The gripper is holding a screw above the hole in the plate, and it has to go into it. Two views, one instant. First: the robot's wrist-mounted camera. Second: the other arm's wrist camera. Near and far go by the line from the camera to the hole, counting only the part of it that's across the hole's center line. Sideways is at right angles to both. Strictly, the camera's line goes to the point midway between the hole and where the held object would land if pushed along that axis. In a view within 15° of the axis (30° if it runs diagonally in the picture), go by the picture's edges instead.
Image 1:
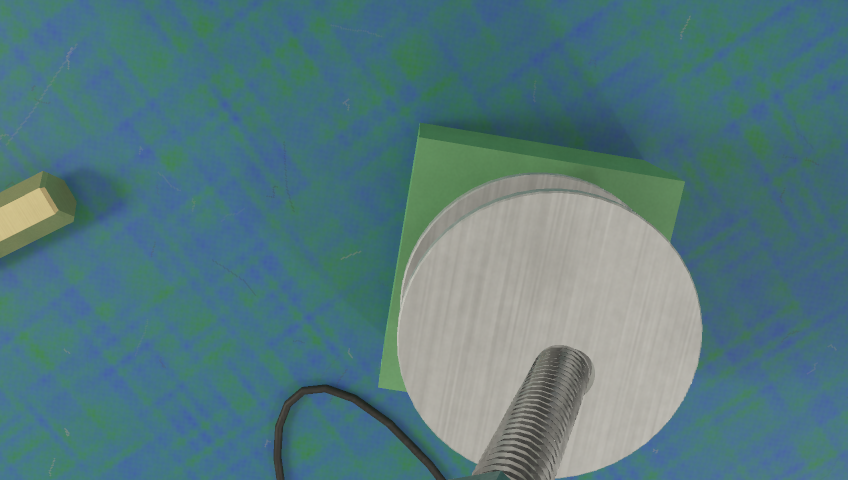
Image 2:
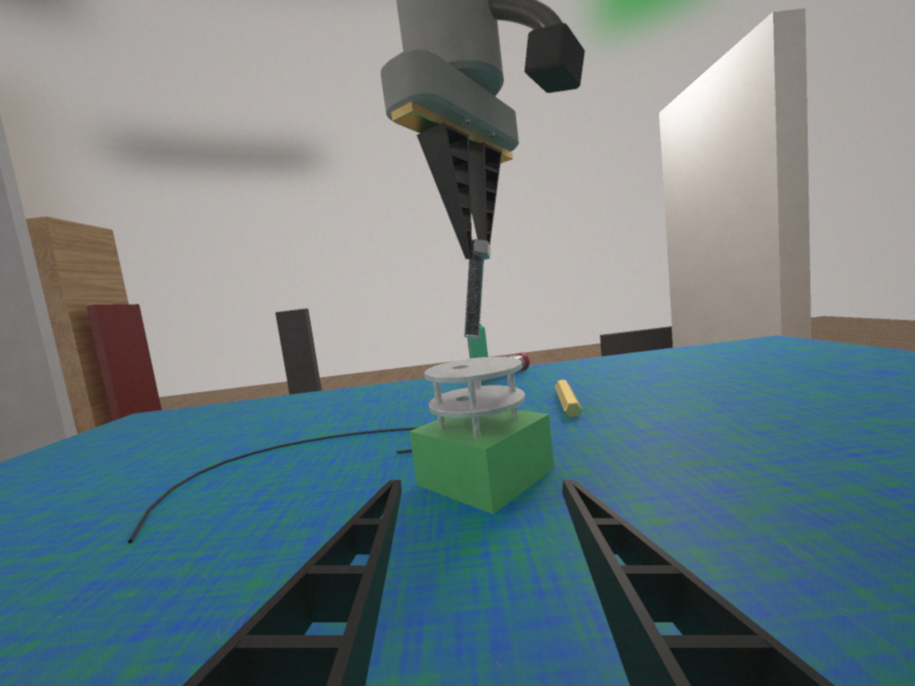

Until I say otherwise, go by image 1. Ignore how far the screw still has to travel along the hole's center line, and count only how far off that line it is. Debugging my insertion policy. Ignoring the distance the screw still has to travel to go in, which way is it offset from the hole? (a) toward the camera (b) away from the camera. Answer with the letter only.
a
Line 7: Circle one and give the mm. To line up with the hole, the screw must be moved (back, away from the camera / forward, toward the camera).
Back, away from the camera, 11.2 mm
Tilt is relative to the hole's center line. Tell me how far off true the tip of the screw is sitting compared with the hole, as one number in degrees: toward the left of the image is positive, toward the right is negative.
-17°
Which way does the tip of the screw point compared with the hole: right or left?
Right
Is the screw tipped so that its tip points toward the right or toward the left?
Its tip points toward the right.
